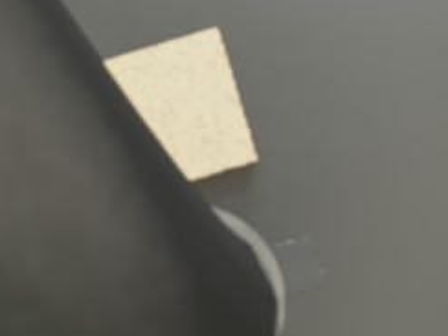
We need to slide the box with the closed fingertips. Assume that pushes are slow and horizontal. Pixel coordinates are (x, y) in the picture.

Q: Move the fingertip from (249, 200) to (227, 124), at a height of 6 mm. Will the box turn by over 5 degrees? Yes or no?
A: Yes
